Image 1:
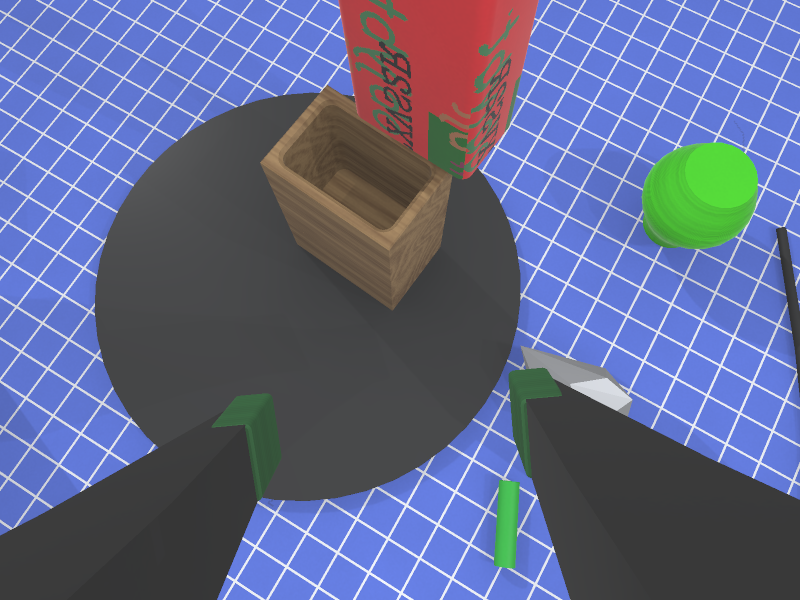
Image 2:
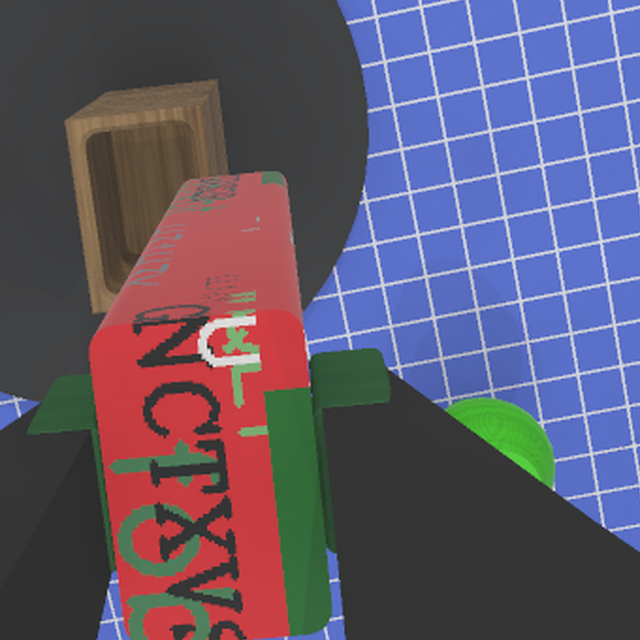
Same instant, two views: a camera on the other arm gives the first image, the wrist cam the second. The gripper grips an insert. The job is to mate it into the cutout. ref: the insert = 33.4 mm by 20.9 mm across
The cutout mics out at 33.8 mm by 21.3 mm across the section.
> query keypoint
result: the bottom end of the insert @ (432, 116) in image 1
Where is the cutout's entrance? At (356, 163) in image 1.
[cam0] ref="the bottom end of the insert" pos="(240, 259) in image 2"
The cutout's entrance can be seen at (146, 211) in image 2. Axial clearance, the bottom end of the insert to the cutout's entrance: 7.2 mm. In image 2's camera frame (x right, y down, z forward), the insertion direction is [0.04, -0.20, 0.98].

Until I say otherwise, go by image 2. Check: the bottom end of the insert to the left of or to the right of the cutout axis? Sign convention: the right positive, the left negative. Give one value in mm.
19.3
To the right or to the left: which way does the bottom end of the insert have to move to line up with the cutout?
left
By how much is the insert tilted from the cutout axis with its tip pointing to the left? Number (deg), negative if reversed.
0.4
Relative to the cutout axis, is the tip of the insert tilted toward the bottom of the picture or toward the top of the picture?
down
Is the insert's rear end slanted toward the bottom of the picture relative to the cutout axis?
no
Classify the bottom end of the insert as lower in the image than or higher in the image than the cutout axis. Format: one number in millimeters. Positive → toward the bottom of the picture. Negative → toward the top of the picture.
7.9
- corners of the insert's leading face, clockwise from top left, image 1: (403, 54), (514, 120), (465, 183), (352, 112)
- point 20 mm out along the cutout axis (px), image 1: (350, 120)
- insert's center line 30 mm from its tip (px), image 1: (435, 28)
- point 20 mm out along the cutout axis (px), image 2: (134, 233)
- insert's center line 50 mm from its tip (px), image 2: (233, 320)
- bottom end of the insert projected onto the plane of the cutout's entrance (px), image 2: (242, 250)
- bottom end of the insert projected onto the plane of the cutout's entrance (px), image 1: (431, 131)
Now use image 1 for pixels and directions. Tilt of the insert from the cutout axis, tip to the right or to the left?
right
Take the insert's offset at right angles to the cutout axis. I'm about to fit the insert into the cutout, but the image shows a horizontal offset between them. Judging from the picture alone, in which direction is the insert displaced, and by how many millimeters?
Right, 19.1 mm.
